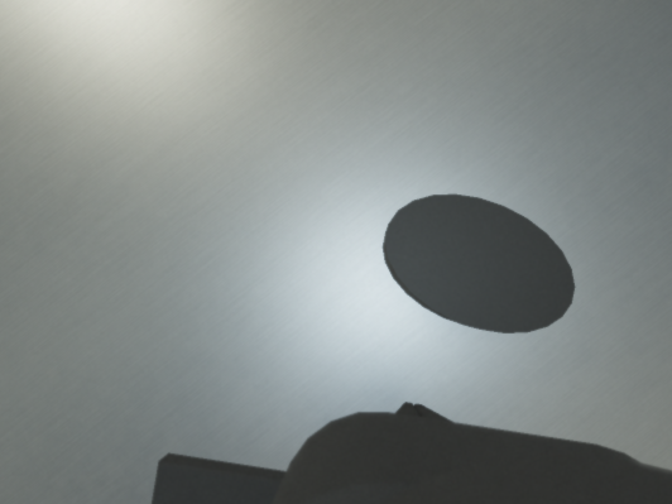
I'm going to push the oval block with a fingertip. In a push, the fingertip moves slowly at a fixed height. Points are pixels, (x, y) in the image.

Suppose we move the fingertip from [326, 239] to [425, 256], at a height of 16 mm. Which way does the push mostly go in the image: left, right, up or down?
right

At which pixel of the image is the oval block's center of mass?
[472, 265]

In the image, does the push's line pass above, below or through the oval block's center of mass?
Through it

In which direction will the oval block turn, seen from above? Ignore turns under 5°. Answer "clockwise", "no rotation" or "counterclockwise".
no rotation
